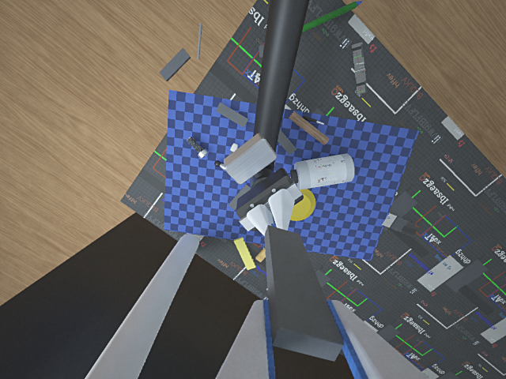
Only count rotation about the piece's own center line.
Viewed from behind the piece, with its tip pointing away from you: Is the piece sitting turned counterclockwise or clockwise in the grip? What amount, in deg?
Clockwise, 17 degrees
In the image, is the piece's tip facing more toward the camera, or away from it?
Away
